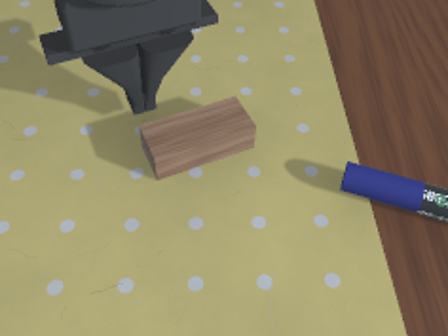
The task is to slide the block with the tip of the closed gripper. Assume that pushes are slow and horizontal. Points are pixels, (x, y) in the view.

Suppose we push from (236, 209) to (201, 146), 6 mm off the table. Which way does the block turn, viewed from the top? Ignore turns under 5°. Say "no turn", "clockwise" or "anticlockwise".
no turn
